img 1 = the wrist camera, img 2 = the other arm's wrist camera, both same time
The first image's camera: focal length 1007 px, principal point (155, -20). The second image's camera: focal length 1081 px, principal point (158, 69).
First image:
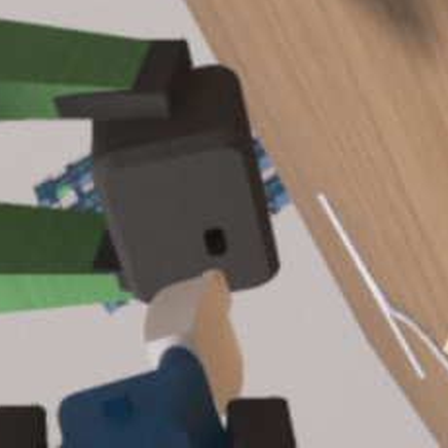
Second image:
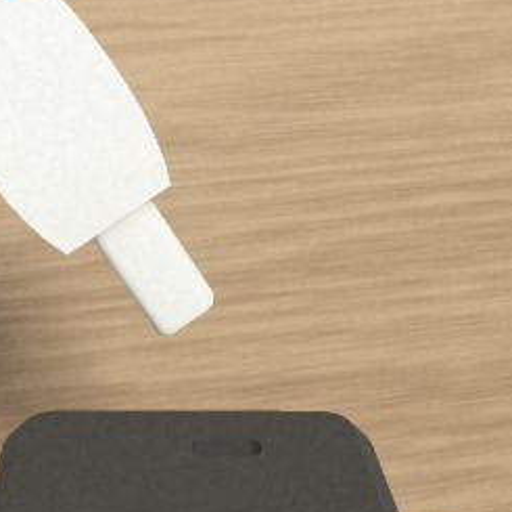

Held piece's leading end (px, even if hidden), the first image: (218, 288)
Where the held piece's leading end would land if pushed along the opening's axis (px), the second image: (187, 448)
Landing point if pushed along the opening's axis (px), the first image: (210, 226)
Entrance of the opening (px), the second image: (226, 446)
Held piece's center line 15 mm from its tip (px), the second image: (101, 190)
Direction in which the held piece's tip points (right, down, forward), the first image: [0.18, -0.02, 0.98]
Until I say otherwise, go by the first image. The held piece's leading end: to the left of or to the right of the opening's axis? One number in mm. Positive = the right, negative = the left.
-0.7
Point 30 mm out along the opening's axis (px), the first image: (236, 393)
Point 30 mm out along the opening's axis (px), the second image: (228, 144)
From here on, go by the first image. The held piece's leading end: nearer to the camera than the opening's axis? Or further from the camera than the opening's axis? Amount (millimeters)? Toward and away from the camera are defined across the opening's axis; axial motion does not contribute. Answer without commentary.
3.8 mm nearer
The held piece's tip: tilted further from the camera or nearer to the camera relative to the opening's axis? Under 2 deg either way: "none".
Further
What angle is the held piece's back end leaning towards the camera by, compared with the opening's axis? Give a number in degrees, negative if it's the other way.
+32
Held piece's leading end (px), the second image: (187, 315)
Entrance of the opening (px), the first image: (215, 242)
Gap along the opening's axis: 13.5 mm
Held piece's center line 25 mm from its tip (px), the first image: (195, 347)
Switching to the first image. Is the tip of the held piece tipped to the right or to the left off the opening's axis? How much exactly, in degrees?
9 deg right
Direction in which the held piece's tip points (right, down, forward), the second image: [0.53, 0.82, 0.22]
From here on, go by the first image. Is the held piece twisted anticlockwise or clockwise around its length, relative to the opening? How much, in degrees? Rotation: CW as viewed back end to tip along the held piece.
9 deg anticlockwise
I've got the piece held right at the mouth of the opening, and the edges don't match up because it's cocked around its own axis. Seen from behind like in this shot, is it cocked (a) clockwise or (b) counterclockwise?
b
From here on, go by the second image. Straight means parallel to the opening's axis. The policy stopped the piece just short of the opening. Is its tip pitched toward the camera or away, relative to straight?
Its tip is pitched away from the camera.
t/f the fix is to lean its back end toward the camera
false
